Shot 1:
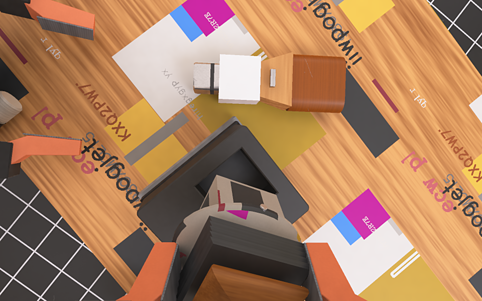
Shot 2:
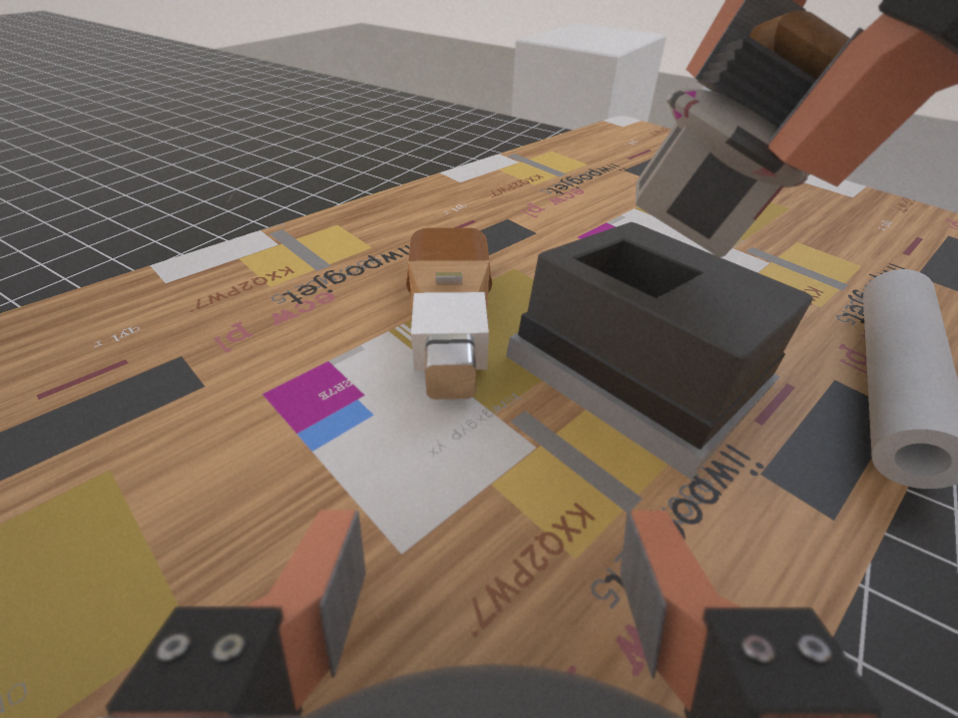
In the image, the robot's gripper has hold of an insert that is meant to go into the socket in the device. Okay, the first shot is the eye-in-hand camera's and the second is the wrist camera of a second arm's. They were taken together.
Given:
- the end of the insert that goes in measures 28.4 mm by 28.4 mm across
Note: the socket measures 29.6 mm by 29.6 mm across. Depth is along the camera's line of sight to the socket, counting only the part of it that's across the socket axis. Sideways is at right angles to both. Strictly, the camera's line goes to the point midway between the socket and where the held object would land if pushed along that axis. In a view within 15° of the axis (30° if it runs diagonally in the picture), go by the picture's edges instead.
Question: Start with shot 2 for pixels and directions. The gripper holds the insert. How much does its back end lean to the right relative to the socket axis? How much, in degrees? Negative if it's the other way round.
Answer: 19
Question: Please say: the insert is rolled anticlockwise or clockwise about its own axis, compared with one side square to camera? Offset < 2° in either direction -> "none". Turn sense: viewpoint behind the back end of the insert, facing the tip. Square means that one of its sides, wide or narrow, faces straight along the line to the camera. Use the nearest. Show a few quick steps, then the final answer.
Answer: Across its tip, its midline runs from x=635, y=195 to x=712, y=244
Square to the camera, that would run from x=636, y=194 to x=713, y=246
So it's rolled about 11° anticlockwise
=> Anticlockwise
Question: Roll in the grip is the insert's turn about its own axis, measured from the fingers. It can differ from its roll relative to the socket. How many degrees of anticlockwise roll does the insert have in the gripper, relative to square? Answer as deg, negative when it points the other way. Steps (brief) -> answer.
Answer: Across its tip, its midline runs from x=635, y=195 to x=712, y=244
Square in the fingers, that would run from x=639, y=201 to x=707, y=236
So it's rolled about 25° clockwise
=> -25
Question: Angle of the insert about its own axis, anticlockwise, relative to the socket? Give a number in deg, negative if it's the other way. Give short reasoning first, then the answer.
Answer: Across its tip, its midline runs from x=635, y=195 to x=712, y=244
Matched to the socket, that would run from x=640, y=194 to x=710, y=247
So it's rolled about 29° anticlockwise
=> 29
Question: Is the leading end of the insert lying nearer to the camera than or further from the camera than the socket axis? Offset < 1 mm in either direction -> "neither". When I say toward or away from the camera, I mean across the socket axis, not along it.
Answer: Nearer
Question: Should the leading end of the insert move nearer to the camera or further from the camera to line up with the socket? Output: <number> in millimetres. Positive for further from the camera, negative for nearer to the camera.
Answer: 1.8
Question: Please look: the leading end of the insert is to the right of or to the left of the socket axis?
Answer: Right
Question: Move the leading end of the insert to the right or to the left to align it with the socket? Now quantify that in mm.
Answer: 5.9 mm left
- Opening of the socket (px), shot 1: x=237, y=189
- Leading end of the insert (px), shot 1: x=233, y=208
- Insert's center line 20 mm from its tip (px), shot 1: x=237, y=239
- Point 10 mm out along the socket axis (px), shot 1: x=240, y=194
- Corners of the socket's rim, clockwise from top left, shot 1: x=194, y=186, x=241, y=148, x=277, y=192, x=232, y=230
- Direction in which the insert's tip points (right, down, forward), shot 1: [-0.11, -0.44, 0.89]
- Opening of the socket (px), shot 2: x=638, y=265
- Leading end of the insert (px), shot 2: x=674, y=219
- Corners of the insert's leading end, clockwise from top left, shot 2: x=635, y=186, x=707, y=232, x=719, y=257, x=635, y=205
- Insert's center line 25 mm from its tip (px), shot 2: x=734, y=139
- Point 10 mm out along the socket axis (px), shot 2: x=648, y=235
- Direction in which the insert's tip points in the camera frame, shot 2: [-0.46, 0.72, 0.53]
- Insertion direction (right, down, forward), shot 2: [-0.12, 0.80, 0.58]
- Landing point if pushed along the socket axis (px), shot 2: x=656, y=272
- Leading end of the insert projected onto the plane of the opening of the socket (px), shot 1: x=228, y=198
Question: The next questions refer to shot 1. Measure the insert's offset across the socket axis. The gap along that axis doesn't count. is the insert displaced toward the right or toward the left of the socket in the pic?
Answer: toward the left
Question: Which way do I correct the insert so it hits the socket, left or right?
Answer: right
